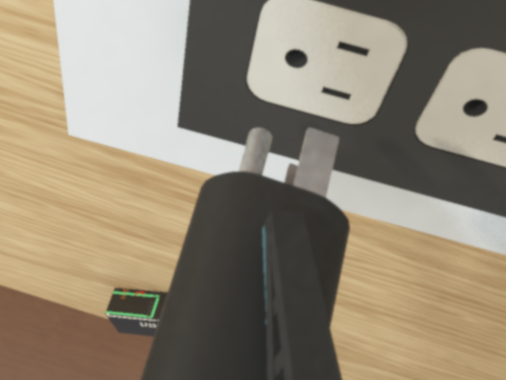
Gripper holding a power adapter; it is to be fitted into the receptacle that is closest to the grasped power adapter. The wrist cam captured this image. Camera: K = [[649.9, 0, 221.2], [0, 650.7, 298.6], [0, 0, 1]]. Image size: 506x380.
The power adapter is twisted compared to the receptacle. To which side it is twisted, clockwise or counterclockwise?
Clockwise

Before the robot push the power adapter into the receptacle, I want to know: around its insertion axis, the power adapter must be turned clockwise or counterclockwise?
Counterclockwise

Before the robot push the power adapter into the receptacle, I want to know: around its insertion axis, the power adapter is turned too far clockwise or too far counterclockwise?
Too far clockwise

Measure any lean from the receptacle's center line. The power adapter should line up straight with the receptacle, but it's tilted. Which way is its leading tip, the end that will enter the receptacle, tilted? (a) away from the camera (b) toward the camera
b

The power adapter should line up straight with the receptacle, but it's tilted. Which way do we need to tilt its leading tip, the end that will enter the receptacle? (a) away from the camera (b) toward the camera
a

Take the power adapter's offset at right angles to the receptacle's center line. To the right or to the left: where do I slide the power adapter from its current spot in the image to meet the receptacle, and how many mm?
To the right, 3.0 mm
